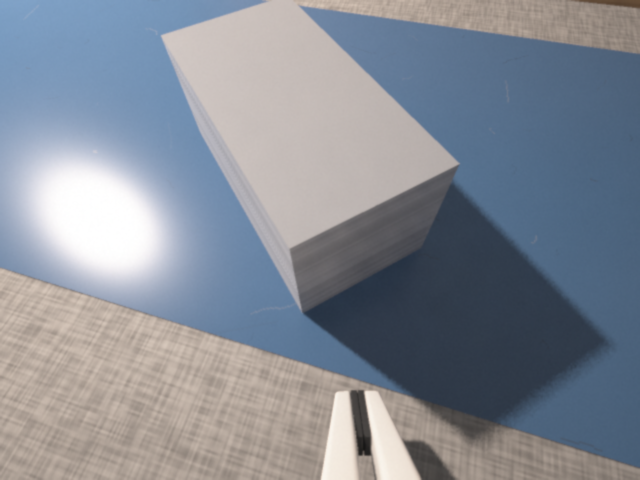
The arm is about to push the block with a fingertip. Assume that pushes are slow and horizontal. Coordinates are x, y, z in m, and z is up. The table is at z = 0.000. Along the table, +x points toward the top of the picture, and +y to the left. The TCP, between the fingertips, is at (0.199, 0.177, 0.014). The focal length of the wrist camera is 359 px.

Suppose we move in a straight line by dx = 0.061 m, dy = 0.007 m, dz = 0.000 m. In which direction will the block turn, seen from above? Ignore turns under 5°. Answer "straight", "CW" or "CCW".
straight

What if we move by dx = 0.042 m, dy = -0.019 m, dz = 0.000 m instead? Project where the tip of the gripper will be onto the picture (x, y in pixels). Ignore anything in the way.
(397, 285)
